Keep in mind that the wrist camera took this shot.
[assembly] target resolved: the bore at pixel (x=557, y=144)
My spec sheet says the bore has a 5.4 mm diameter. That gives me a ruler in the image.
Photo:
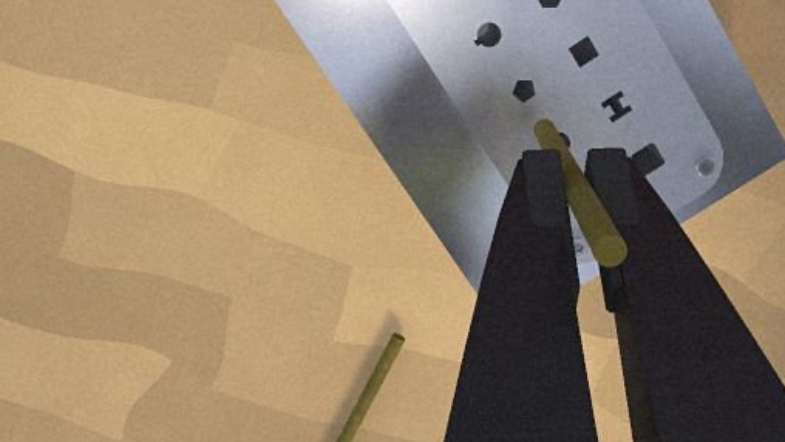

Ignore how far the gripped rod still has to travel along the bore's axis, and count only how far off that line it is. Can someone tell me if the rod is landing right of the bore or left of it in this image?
It's landing left of it.
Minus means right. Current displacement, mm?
4.9 mm
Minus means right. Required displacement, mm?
-4.9 mm
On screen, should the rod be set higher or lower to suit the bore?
lower
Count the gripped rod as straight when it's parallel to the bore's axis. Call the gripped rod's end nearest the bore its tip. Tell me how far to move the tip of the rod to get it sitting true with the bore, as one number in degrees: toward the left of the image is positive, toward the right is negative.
4°
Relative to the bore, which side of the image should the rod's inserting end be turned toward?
Left
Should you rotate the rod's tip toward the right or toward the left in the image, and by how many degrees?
Toward the left, 4°
